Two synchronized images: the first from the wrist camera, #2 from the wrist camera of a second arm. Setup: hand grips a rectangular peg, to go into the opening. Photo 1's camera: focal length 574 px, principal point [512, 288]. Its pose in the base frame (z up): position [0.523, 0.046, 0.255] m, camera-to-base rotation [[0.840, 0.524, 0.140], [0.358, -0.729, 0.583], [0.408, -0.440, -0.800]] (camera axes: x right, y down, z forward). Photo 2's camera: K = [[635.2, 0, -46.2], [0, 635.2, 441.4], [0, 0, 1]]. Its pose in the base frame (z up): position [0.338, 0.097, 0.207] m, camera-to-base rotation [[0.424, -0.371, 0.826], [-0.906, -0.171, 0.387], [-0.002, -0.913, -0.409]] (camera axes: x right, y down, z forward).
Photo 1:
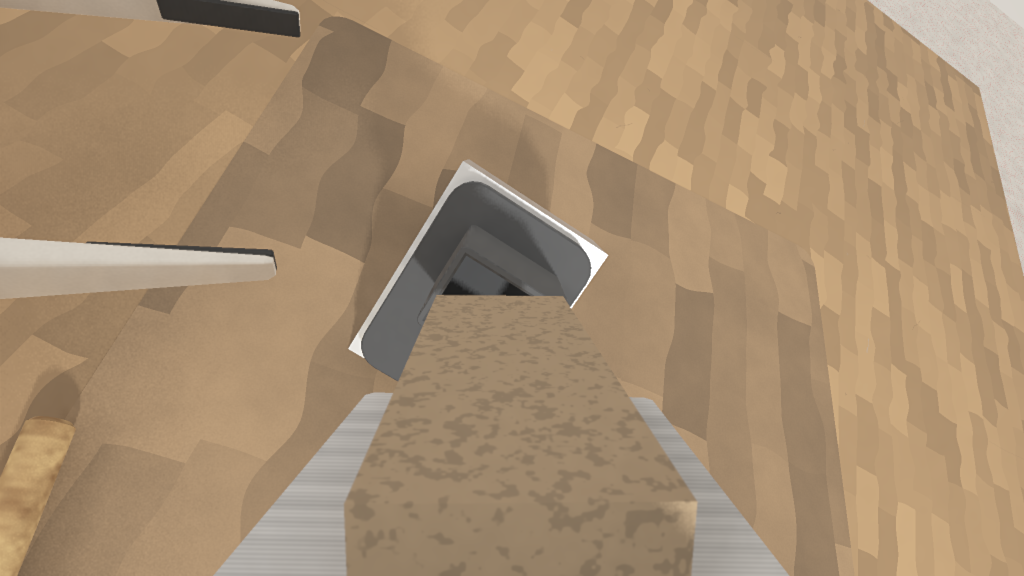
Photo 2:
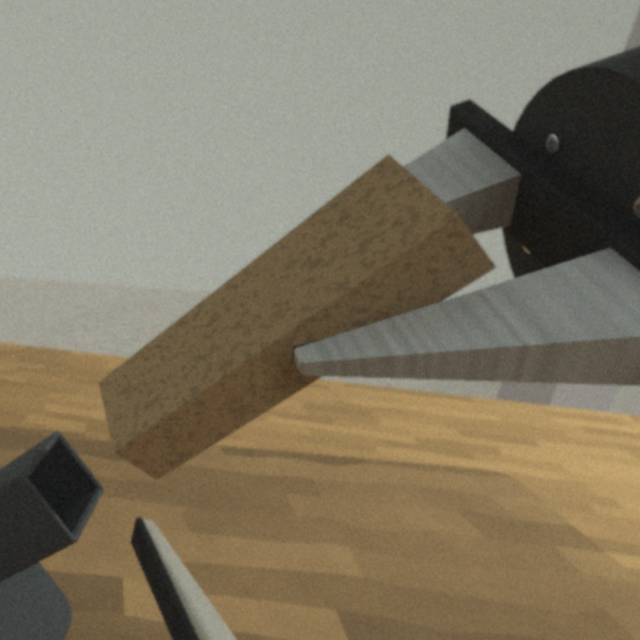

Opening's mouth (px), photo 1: [495, 318]
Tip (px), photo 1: [499, 333]
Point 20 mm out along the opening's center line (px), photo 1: [494, 337]
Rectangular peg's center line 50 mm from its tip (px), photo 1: [505, 400]
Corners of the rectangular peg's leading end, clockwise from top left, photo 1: [436, 295], [563, 296], [560, 370], [437, 370]
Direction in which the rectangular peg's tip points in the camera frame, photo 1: [-0.04, -0.18, 0.98]
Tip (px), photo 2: [126, 429]
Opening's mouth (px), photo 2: [66, 482]
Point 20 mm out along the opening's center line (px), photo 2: [108, 457]
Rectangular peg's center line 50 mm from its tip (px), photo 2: [254, 339]
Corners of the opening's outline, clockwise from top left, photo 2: [60, 437], [99, 486], [73, 533], [29, 477]
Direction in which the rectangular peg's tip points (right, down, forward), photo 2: [-0.62, 0.54, 0.57]
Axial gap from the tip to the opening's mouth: 32 mm
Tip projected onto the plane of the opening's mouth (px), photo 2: [56, 472]
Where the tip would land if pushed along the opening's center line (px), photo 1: [500, 303]
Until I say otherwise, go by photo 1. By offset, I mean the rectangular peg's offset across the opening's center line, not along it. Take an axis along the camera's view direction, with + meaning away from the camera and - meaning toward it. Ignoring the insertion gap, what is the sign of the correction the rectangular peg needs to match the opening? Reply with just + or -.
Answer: +
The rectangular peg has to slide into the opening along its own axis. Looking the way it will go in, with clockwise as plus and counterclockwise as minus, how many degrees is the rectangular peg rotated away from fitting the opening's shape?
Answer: -32°
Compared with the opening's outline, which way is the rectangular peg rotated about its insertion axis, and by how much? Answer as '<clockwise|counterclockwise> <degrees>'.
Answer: counterclockwise 32
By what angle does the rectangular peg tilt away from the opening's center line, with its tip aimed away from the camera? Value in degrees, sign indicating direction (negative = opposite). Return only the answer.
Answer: 3
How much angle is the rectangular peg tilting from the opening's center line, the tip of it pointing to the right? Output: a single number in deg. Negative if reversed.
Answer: -1
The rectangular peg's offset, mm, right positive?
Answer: 1 mm
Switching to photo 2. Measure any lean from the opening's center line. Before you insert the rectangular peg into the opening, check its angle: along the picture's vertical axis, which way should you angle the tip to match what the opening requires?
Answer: Up
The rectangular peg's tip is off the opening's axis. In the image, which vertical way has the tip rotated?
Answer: Down
